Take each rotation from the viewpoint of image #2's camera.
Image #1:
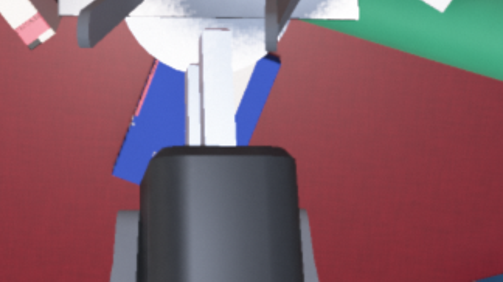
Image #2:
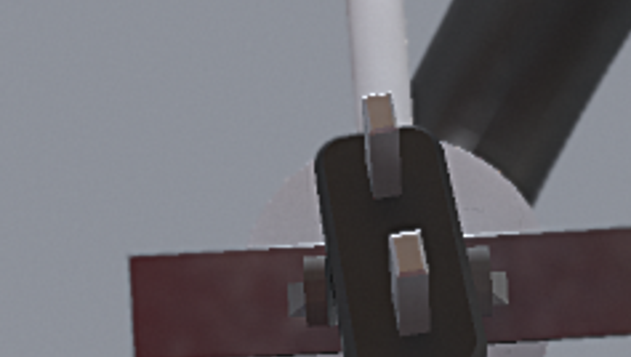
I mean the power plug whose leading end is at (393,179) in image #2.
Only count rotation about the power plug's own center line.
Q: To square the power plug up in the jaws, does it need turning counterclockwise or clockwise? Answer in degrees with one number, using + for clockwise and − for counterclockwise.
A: 7

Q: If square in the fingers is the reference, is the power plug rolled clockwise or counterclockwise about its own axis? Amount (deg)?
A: 7° counterclockwise
